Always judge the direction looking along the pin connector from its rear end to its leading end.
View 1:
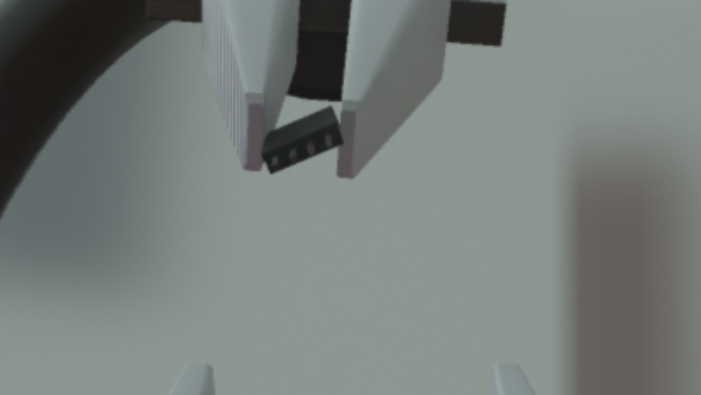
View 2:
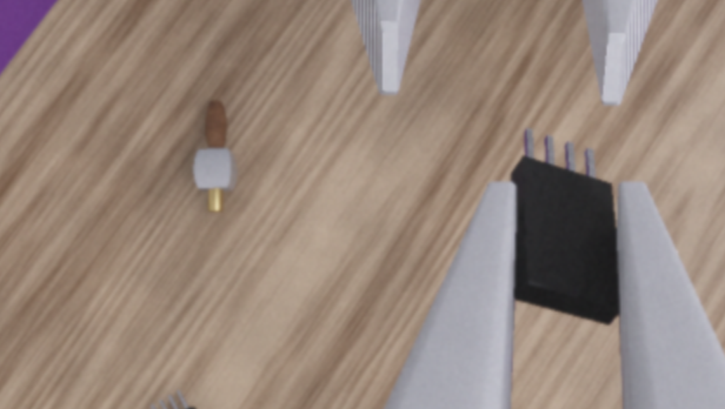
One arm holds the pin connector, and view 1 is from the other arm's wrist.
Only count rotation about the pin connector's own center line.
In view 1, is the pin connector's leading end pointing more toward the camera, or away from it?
toward
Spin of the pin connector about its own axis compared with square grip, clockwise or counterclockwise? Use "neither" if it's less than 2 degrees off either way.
clockwise
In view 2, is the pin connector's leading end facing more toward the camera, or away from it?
away
